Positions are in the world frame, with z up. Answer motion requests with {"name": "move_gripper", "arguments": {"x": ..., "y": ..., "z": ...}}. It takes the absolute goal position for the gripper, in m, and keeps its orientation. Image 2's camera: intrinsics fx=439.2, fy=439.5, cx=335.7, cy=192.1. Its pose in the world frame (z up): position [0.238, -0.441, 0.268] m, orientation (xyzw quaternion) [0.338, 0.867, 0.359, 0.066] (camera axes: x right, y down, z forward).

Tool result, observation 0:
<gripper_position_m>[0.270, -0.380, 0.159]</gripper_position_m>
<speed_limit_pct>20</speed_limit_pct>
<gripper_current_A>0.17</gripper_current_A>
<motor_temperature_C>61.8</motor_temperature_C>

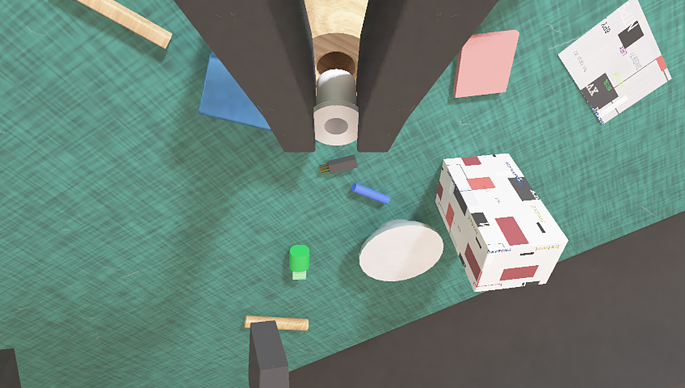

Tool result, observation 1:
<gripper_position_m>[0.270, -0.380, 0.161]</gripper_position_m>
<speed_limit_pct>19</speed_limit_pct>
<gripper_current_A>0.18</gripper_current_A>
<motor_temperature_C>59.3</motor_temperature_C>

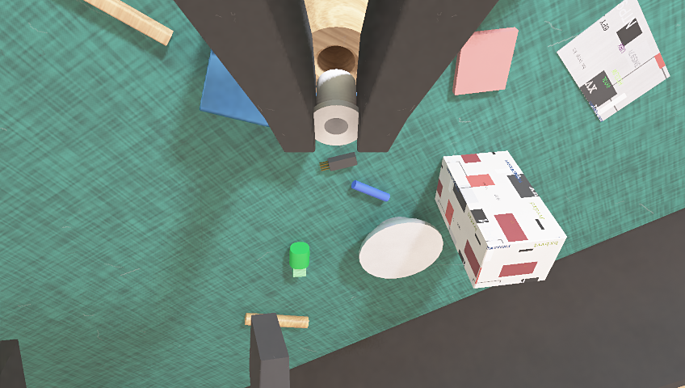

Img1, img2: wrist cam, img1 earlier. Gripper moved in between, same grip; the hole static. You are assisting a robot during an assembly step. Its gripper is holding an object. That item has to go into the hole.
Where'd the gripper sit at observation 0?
[0.270, -0.380, 0.159]
